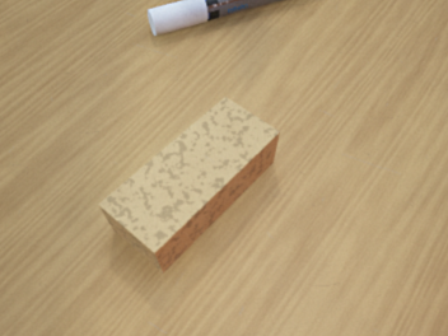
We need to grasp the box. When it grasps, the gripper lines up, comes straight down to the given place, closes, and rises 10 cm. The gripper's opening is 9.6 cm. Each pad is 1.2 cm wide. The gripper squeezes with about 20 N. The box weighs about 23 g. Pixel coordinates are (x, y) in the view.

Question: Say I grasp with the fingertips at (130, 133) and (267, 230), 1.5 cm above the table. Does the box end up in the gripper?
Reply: Yes
